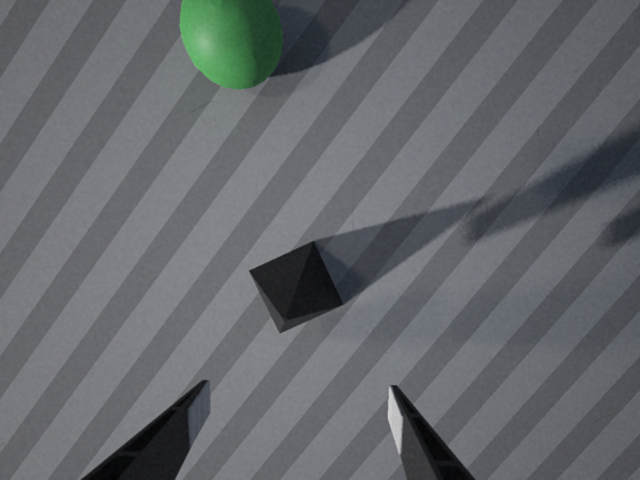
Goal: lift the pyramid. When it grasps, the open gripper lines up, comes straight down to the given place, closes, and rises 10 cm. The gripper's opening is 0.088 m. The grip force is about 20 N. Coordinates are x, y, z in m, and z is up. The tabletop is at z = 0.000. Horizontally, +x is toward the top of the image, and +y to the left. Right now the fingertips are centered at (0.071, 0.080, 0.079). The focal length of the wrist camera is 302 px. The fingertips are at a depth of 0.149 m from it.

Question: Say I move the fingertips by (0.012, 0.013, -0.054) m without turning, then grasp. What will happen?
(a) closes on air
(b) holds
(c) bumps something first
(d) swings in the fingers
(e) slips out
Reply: e

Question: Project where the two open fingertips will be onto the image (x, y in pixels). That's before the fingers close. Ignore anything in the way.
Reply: (220, 330) and (351, 334)

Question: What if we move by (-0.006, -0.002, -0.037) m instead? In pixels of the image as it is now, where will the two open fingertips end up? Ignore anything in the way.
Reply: (236, 368) and (378, 372)

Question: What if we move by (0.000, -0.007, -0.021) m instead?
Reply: (235, 374) and (392, 378)

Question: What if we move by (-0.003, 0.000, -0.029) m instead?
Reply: (228, 370) and (377, 375)

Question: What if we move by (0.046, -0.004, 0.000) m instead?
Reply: (215, 305) and (398, 310)

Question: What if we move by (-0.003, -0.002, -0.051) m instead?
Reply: (242, 354) and (375, 357)

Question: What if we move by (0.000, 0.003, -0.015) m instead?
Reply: (215, 379) and (376, 383)

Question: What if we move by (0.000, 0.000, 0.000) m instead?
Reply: (210, 396) and (388, 401)

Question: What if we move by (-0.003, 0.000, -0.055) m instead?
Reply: (240, 351) and (370, 355)
